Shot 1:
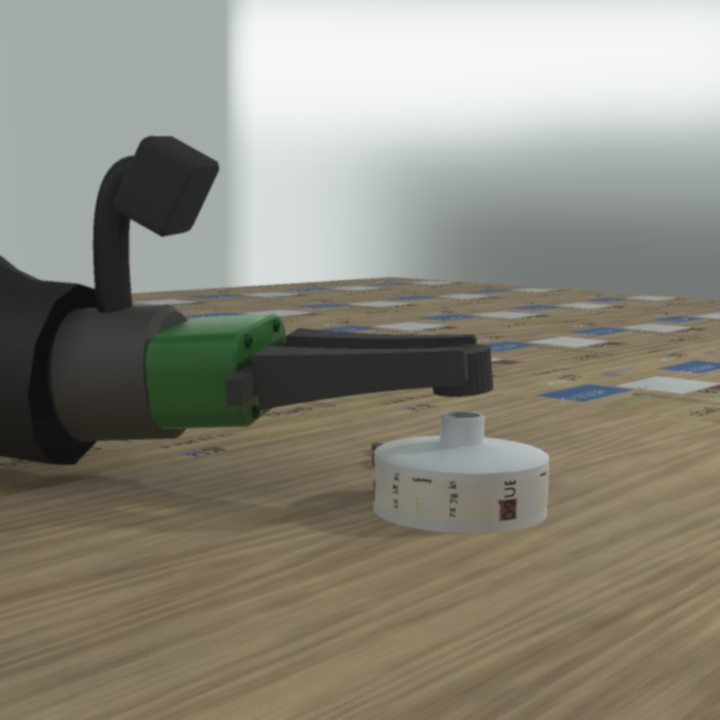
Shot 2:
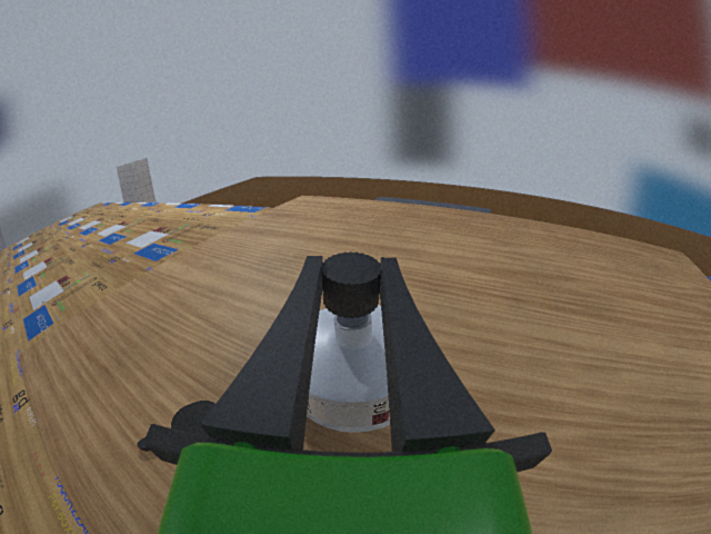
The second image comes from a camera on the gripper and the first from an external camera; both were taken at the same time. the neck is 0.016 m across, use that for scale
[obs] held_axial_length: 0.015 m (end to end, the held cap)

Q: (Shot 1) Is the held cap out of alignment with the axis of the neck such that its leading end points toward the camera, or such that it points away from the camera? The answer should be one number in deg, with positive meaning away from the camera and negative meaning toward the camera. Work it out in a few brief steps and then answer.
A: If it were straight, the held cap would be seen about 81° from end-on
It's seen about 78° from end-on
Its back end leans 81 - 78 = 3° toward the camera, so its leading end points away from the camera
Answer: 3
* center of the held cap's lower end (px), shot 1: (463,390)
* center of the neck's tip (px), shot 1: (462,414)
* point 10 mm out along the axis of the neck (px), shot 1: (463,387)
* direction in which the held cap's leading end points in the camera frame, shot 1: [0.09, 0.98, 0.18]
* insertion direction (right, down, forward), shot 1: [-0.02, 0.99, 0.13]
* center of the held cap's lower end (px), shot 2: (350,299)
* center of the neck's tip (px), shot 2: (352,318)
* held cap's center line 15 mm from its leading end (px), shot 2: (351,267)
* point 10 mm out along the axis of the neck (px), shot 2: (351,297)
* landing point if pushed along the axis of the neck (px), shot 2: (352,318)
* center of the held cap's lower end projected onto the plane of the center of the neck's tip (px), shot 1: (462,414)
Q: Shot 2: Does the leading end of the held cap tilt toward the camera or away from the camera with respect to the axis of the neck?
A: away
